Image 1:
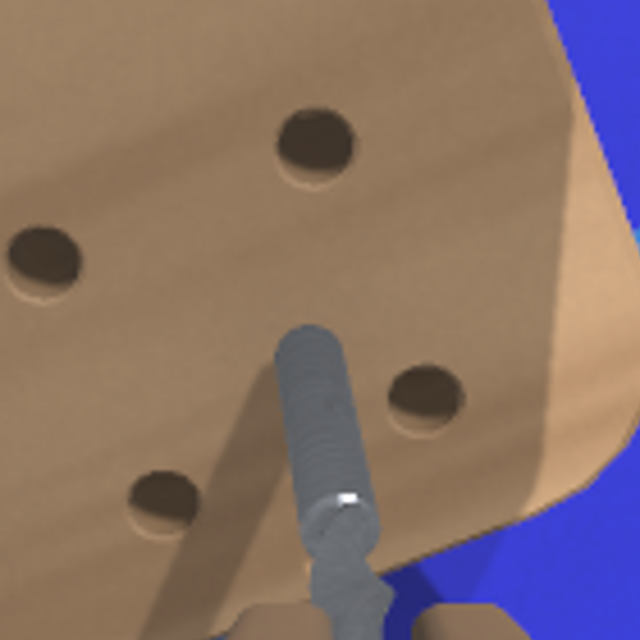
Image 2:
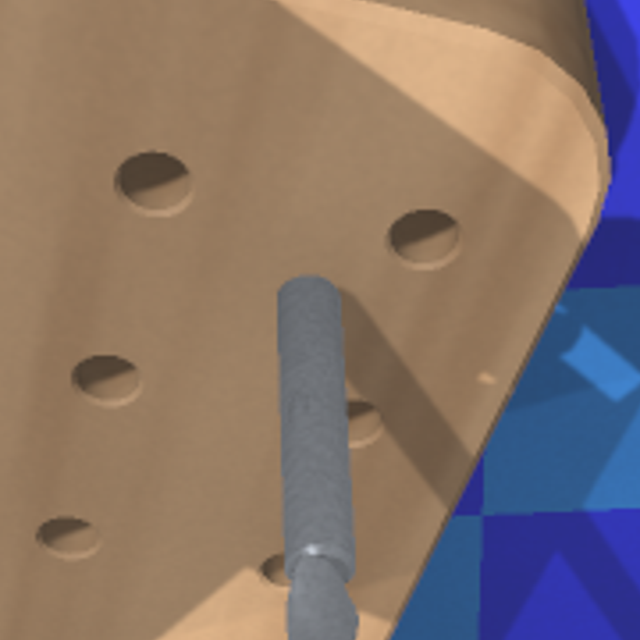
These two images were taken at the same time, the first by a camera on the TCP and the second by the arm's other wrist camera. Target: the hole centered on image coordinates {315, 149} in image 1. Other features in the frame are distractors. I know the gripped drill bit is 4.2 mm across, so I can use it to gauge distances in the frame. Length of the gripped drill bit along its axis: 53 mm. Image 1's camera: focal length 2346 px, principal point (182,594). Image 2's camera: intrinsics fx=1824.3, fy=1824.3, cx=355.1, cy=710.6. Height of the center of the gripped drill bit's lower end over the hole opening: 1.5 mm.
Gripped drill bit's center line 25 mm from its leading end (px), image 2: (321,589)
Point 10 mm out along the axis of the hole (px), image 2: (149,296)
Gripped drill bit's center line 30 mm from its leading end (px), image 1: (351,591)
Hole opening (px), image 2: (155,185)
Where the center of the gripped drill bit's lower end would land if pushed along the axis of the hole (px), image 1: (307,344)
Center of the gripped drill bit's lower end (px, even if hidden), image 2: (308,295)
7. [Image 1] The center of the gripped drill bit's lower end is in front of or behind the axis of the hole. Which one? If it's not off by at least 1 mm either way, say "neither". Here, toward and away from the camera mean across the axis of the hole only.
Behind
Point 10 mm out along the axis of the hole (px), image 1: (324,206)
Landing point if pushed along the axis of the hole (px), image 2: (308,279)
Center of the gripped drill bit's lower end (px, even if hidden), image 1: (308,354)
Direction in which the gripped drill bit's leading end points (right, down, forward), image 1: [-0.02, -0.48, 0.88]
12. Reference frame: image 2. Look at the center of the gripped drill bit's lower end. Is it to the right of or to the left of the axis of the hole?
Right
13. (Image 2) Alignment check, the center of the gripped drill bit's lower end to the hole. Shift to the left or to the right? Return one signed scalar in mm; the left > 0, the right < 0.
+10
